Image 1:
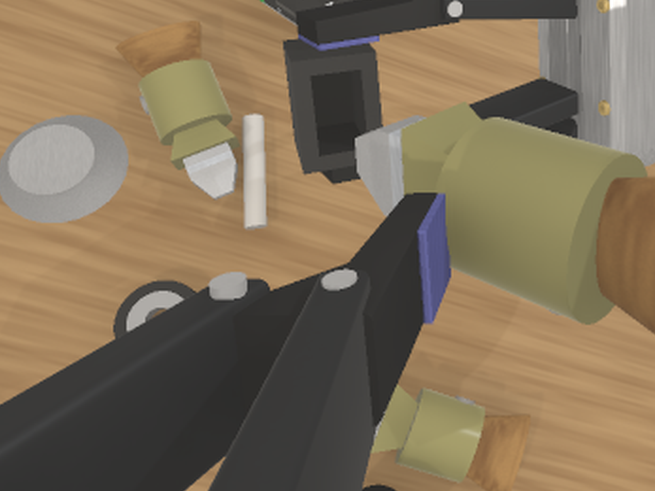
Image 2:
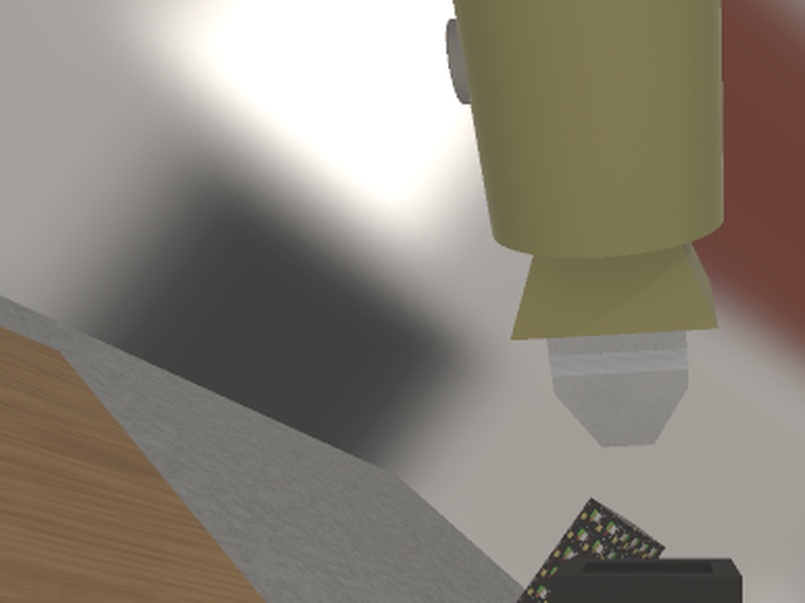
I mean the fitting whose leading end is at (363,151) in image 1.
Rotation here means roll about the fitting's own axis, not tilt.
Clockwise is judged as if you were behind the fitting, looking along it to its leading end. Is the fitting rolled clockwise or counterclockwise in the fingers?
clockwise
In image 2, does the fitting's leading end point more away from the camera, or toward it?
away
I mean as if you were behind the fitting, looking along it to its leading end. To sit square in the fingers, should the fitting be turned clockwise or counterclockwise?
counterclockwise
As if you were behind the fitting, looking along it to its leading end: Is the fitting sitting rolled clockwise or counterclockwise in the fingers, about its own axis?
clockwise
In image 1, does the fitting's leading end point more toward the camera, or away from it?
away
